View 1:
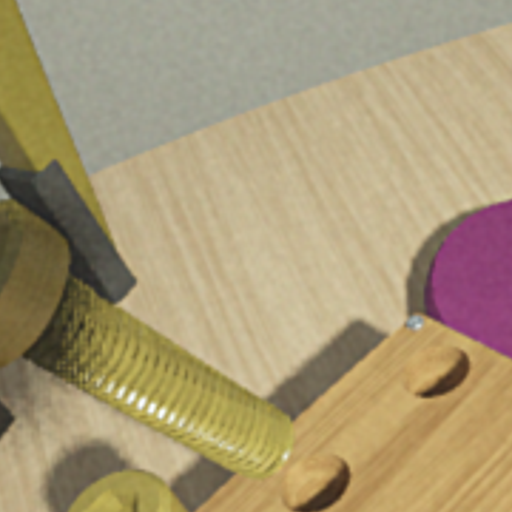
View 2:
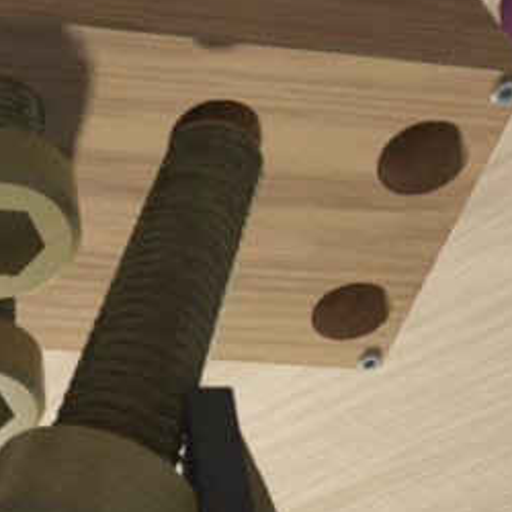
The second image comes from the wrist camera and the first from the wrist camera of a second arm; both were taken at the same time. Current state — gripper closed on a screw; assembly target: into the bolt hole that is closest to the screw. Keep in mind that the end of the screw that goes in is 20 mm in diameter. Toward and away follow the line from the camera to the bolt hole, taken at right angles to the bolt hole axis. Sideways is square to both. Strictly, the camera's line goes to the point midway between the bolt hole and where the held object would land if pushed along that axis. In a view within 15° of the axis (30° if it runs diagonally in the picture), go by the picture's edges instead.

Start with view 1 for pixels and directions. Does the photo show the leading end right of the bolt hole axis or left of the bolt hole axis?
Left
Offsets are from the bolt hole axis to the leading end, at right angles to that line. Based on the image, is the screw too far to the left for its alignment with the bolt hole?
Yes
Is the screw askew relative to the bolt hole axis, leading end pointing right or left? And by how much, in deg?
Right, 19°
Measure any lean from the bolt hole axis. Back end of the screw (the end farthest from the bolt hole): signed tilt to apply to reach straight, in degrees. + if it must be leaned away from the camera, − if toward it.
8°
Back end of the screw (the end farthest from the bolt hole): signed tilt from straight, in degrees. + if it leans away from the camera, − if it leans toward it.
-8°
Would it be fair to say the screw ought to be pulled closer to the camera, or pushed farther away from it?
pulled
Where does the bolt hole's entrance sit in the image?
(315, 483)
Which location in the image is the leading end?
(265, 445)
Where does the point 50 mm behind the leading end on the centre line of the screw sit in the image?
(133, 368)
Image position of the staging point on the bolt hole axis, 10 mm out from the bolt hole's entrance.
(301, 460)
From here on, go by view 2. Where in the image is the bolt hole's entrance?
(215, 139)
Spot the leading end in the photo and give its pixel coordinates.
(215, 160)
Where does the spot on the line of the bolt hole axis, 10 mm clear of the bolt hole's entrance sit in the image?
(223, 167)
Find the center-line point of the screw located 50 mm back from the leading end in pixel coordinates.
(155, 329)
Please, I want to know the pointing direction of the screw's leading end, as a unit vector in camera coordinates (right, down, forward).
[0.30, -0.64, 0.70]
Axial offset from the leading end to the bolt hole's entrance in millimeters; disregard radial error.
17 mm
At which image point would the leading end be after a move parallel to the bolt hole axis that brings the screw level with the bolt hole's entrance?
(202, 112)
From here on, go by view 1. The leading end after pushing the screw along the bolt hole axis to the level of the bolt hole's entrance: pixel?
(289, 483)
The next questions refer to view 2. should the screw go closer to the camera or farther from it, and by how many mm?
farther from the camera, 8 mm
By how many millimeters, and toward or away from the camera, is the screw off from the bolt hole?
8 mm toward the camera.
